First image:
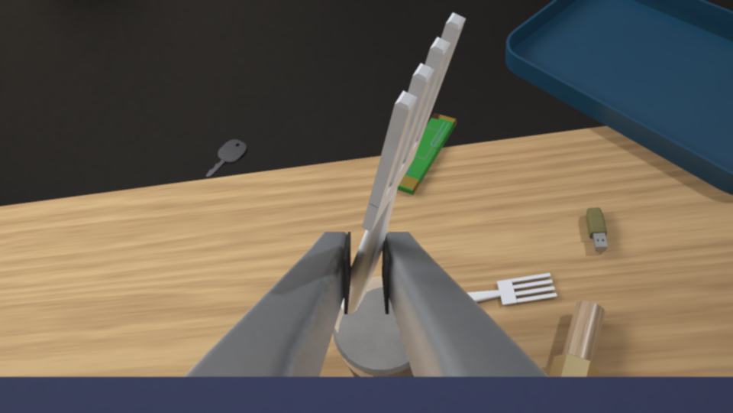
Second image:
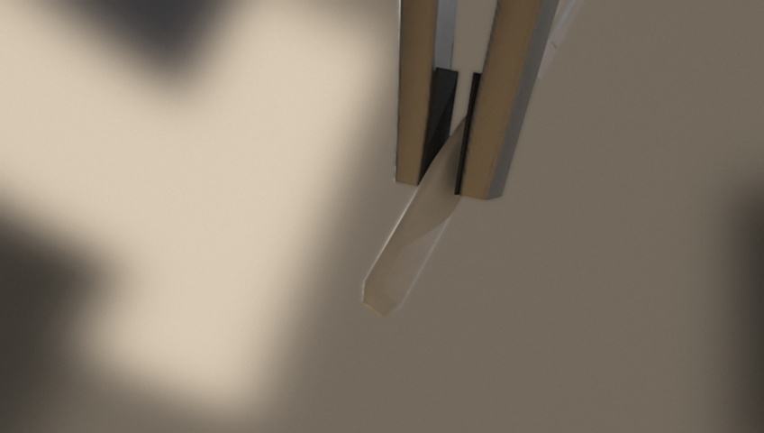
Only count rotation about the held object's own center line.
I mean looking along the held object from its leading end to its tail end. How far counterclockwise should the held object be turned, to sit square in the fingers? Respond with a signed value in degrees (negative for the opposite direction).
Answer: -28
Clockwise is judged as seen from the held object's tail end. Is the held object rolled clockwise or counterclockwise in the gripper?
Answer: Clockwise
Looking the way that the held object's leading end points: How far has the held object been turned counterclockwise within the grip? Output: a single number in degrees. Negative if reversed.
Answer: -28
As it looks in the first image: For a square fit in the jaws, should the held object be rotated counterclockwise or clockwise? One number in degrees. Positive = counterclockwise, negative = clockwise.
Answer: 28
